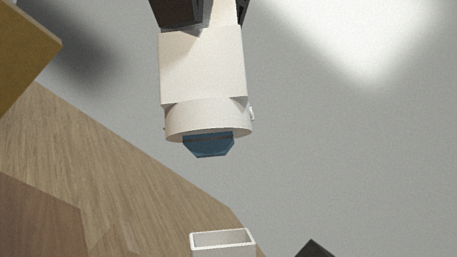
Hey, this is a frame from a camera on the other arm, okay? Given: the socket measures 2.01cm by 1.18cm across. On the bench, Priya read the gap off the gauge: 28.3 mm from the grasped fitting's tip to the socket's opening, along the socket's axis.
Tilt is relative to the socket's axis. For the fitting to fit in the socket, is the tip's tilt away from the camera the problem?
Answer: No

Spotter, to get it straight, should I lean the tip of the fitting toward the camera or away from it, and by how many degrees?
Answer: Away from the camera, 20°

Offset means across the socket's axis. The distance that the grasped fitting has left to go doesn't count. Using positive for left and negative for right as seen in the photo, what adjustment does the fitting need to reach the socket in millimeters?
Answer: -2.9 mm

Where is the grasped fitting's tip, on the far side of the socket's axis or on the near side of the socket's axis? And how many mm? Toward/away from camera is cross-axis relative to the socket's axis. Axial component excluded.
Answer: far side, 8.9 mm

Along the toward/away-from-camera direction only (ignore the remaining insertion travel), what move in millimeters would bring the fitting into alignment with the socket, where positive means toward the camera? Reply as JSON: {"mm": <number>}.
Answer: {"mm": 8.9}

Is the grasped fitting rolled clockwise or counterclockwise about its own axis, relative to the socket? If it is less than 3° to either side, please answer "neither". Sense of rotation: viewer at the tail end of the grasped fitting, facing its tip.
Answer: clockwise

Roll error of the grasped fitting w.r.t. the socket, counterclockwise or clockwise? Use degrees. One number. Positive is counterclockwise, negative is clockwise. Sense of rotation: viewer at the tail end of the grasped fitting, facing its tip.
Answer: -11

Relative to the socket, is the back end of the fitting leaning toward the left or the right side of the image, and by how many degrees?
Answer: Toward the left side, 2 degrees

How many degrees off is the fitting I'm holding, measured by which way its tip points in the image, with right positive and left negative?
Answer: 2°

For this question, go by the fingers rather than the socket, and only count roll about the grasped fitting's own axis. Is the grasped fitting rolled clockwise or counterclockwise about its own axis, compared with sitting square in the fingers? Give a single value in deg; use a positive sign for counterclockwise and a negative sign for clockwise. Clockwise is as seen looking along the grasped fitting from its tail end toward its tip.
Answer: 28

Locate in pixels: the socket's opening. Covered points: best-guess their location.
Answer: (221, 237)

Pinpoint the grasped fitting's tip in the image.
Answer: (210, 155)

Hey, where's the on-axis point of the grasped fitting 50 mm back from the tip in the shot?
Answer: (201, 33)

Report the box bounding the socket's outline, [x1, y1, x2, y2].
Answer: [192, 228, 252, 247]

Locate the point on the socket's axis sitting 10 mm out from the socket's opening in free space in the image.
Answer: (220, 210)

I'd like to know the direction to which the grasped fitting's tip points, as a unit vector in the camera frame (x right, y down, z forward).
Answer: [0.08, 0.97, -0.22]

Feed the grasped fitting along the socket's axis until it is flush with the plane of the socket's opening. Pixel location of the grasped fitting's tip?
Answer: (213, 228)

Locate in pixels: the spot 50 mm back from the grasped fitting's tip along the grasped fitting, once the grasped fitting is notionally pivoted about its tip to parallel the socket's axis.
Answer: (205, 18)
